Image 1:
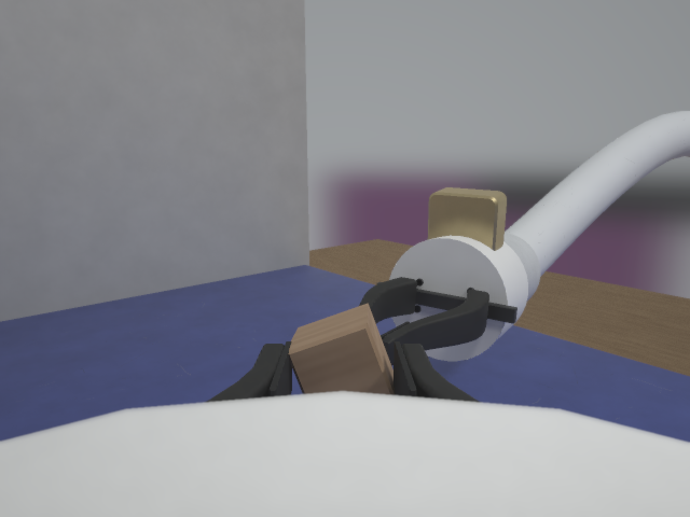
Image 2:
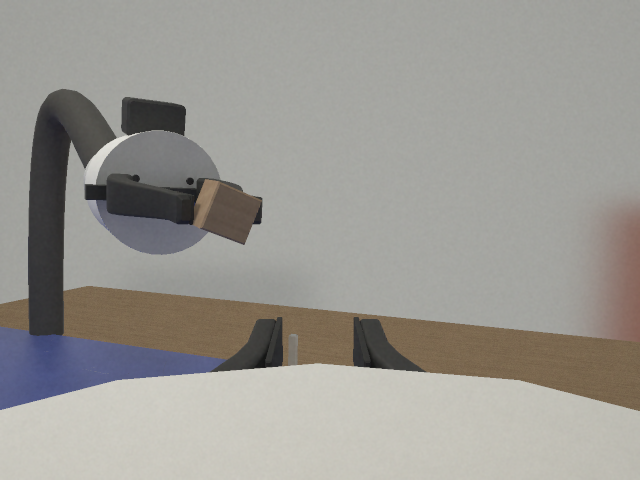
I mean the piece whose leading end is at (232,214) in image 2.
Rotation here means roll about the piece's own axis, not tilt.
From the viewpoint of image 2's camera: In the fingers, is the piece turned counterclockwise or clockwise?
Clockwise

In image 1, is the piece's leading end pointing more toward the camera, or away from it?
Away

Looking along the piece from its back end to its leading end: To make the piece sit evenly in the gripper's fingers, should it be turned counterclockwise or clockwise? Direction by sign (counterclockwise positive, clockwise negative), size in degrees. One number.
-21

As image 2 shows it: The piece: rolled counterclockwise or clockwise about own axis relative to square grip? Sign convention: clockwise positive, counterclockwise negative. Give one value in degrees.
21

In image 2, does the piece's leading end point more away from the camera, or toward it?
Toward
